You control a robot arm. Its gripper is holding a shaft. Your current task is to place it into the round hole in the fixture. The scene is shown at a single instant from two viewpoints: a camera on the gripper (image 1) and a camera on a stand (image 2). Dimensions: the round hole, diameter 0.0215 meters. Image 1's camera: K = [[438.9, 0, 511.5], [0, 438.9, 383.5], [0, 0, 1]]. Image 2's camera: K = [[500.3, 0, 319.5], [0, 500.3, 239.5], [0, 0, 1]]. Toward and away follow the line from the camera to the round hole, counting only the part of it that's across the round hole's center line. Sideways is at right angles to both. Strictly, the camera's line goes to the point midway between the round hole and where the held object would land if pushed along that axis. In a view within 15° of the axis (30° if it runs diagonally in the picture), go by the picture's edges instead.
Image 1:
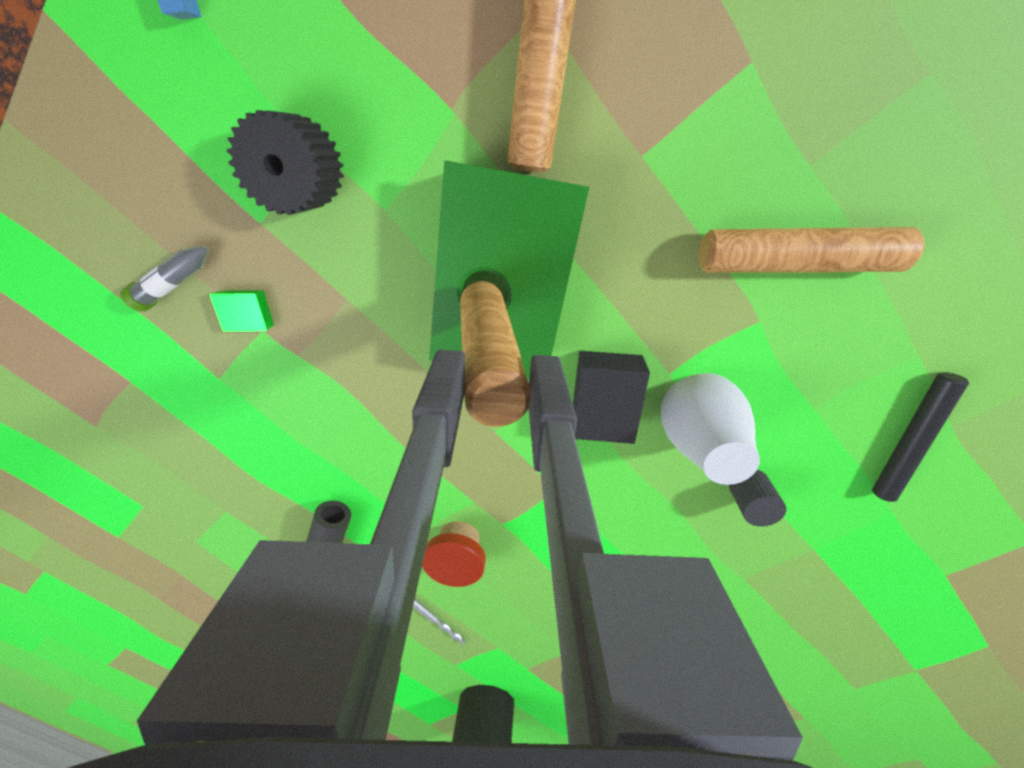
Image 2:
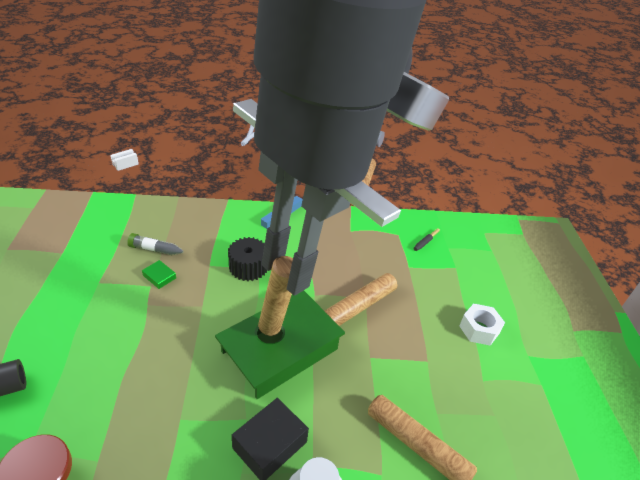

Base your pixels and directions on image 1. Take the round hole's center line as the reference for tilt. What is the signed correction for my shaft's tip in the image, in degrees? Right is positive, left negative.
11°

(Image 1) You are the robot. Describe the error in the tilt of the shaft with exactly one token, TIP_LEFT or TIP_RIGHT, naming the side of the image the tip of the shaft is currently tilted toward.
TIP_LEFT

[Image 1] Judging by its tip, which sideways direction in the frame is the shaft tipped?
Left
